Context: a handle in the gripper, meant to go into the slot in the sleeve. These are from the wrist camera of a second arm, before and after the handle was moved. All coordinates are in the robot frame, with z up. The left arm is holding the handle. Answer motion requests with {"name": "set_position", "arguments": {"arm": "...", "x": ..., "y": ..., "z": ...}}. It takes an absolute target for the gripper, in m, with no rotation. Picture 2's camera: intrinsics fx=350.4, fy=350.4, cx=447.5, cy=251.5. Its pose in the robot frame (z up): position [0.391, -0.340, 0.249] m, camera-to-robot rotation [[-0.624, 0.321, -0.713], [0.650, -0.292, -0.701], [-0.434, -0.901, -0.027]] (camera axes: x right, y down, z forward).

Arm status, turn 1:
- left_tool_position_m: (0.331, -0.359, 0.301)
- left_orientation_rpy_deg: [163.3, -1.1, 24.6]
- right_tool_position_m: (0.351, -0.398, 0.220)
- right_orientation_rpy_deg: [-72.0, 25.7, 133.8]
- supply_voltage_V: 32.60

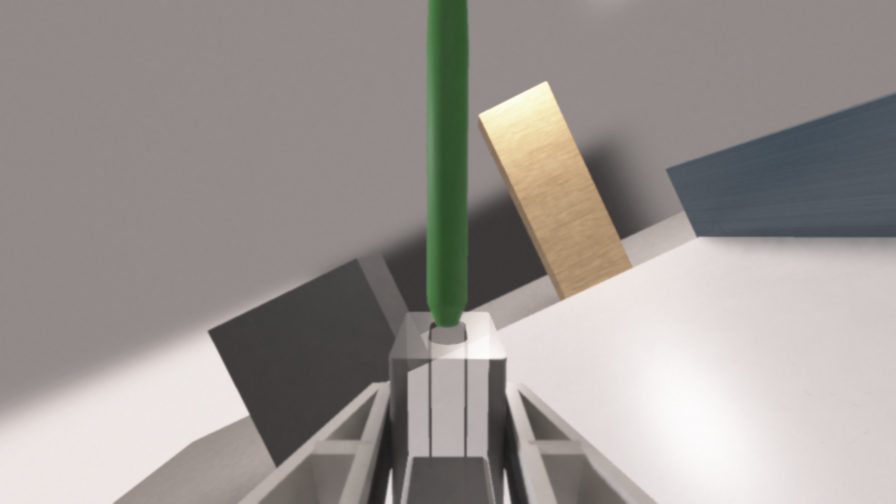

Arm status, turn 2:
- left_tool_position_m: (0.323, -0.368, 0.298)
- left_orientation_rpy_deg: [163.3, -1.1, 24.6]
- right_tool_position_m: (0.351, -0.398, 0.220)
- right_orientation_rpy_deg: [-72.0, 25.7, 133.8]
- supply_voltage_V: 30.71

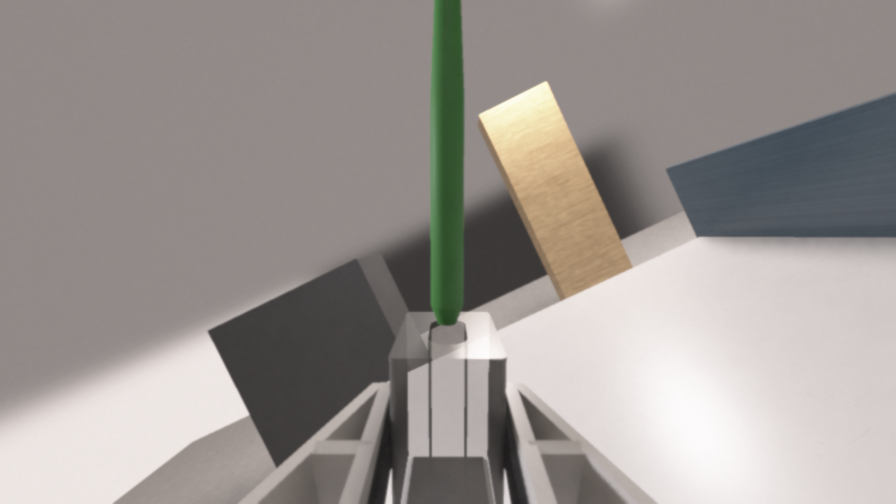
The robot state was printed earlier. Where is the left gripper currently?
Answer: (0.323, -0.368, 0.298)

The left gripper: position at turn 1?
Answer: (0.331, -0.359, 0.301)

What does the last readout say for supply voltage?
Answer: 30.71 V
